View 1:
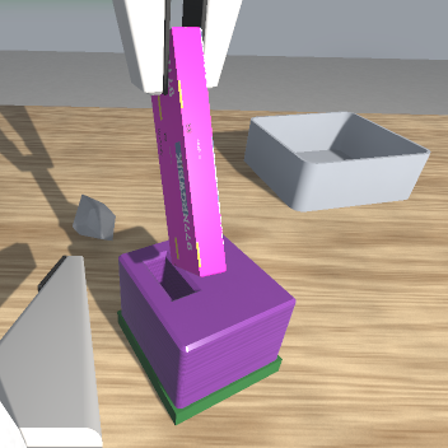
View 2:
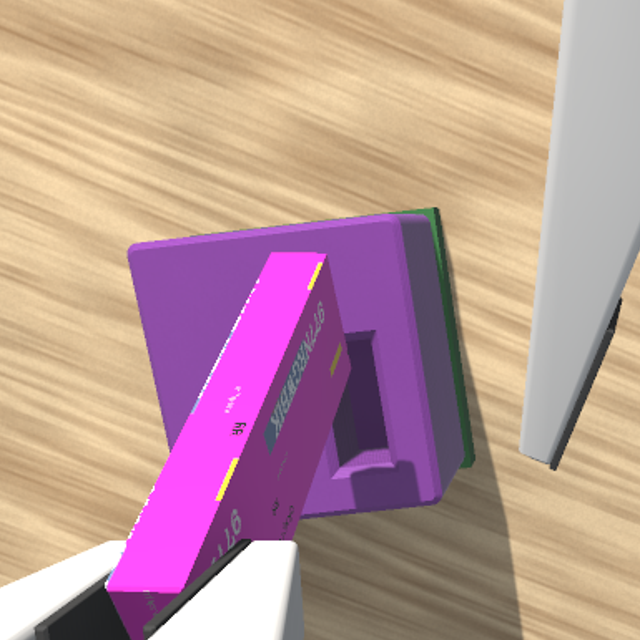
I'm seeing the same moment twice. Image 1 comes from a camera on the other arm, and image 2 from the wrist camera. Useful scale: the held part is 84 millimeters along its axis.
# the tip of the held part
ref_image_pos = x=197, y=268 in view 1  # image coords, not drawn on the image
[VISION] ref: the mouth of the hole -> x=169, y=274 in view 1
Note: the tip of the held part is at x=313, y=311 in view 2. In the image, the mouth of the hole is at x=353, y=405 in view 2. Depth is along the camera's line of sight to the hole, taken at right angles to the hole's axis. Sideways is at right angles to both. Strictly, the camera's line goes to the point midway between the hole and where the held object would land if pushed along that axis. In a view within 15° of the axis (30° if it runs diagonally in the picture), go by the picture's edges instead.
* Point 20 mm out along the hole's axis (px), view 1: x=170, y=240
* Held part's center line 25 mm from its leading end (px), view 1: x=189, y=205
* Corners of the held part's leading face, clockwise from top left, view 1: x=173, y=265, x=193, y=261, x=224, y=271, x=200, y=277
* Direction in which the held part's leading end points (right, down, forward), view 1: [0.13, 0.98, 0.14]
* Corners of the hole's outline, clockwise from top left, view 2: x=315, y=345, x=368, y=339, x=389, y=464, x=337, y=470
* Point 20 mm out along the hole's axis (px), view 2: x=331, y=422
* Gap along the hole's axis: 21.9 mm
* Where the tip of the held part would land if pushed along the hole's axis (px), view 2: x=340, y=303
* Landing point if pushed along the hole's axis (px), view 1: x=192, y=306

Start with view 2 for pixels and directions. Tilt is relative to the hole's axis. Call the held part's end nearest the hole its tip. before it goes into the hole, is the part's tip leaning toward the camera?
yes

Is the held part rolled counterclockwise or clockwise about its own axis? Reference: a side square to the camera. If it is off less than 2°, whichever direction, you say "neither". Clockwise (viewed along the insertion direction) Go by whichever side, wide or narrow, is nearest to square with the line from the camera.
Counterclockwise

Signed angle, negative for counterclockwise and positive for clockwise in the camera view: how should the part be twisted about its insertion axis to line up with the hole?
-6°

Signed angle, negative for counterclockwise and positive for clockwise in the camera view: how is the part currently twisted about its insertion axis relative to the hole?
6°

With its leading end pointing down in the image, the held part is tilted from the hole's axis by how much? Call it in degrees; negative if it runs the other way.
-24

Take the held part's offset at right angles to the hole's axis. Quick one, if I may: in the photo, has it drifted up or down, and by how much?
Up, 20.9 mm

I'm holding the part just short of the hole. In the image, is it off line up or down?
up

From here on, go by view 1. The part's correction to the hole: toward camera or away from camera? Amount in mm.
Away from camera, 19.5 mm.

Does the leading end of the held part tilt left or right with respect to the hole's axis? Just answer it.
Right
